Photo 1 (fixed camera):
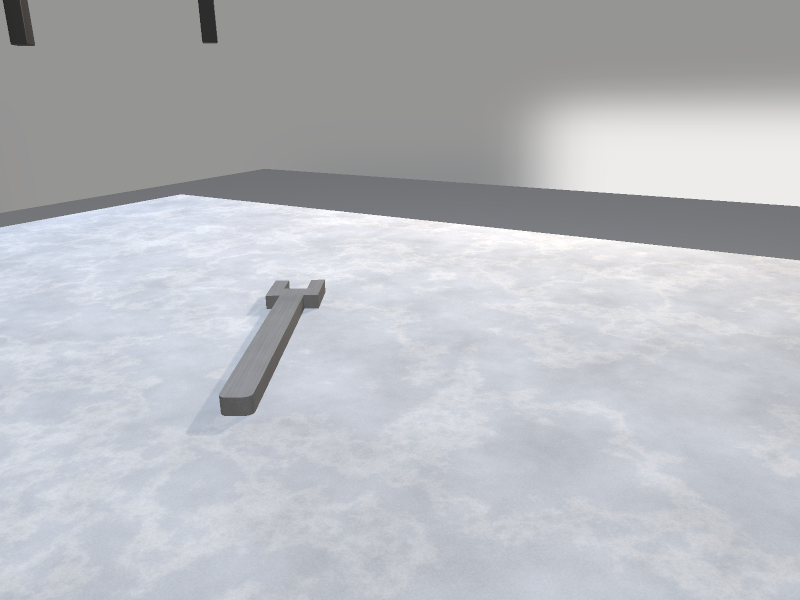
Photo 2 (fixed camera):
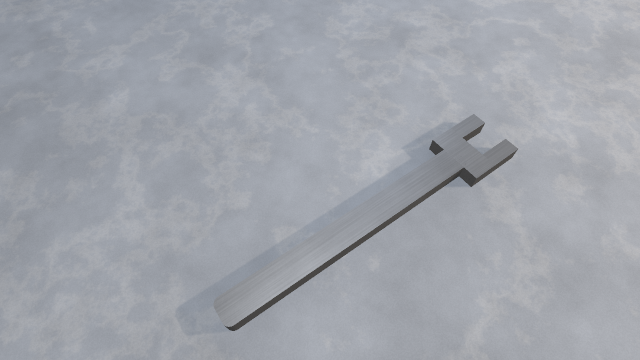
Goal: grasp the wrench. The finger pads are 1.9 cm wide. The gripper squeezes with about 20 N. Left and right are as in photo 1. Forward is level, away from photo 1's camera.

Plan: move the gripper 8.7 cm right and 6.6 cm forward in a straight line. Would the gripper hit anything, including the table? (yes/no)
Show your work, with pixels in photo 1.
Path of the gripper's tip: (119, 43) to (265, 44)
Height above the table: 20.3 cm to 20.3 cm
Nothing is in the way.
Answer: no
